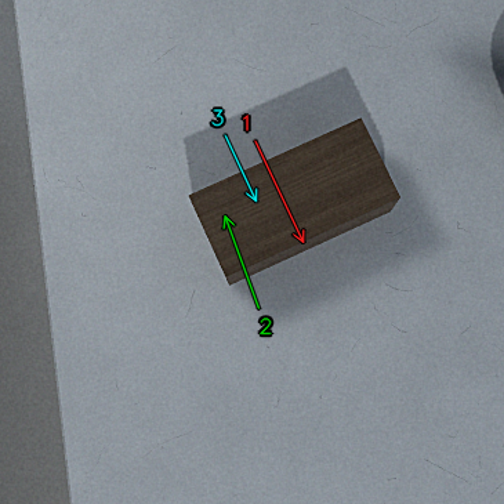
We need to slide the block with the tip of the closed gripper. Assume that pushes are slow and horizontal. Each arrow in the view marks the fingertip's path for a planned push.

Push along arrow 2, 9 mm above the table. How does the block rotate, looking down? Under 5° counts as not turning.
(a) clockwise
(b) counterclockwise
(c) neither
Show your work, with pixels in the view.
The push goes from (258, 308) to (225, 216).
In the view, it goes mostly up.
The center of mass is at (293, 203). Projected to the push's height, it's at (292, 208).
The push's line passes left of the center of mass.
Pushing up, left of the center of mass, turns it clockwise.
Answer: a
